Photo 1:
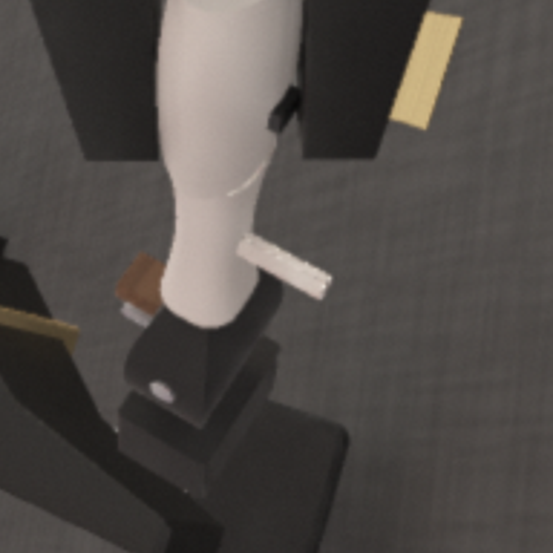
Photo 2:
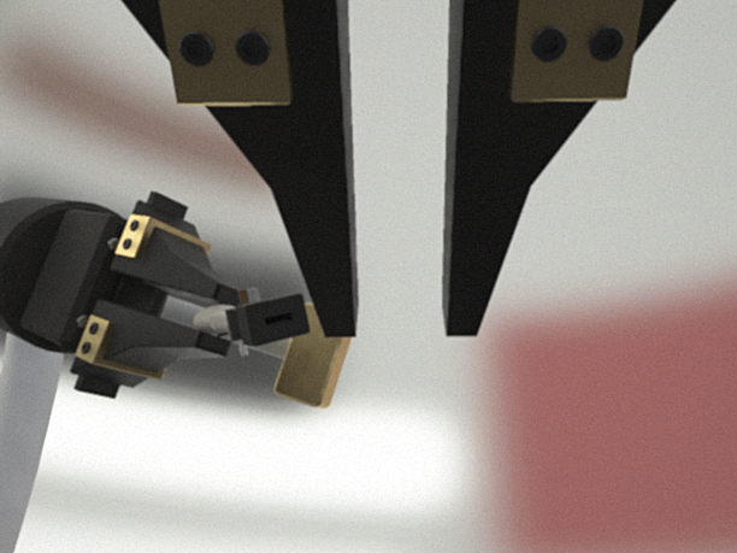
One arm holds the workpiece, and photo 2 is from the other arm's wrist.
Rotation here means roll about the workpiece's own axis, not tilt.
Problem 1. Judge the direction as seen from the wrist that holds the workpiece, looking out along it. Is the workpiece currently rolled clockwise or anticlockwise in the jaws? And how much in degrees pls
Clockwise, 31.3°

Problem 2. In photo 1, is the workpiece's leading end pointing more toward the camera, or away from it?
Away
